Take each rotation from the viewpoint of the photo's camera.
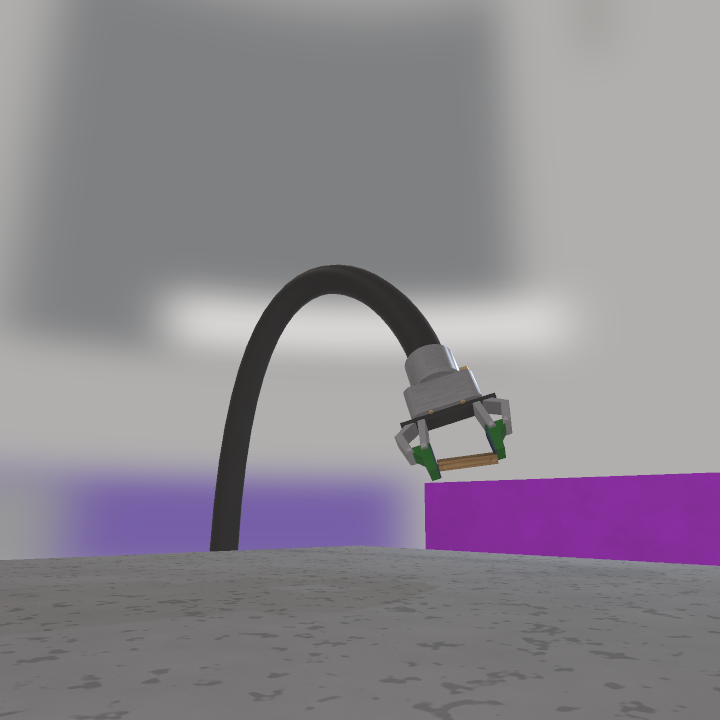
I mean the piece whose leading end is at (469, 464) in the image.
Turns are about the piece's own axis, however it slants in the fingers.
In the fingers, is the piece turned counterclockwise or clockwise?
Clockwise
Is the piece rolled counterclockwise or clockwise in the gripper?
Clockwise
